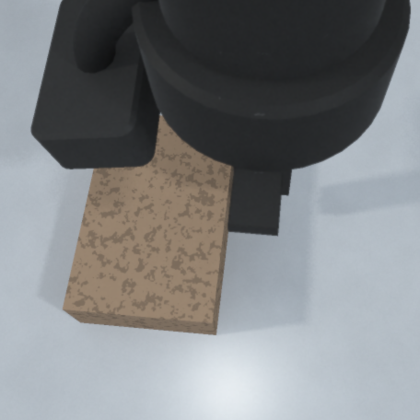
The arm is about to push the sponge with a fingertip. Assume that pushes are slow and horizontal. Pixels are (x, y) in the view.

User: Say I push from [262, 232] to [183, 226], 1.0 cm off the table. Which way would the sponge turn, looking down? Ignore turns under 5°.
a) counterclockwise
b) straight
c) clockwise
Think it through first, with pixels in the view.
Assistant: In the view, it goes mostly left.
The center of mass is at [159, 220].
The push's line passes through the center of mass.
Pushing left, through the center of mass, slides it with almost no turn.
Answer: b
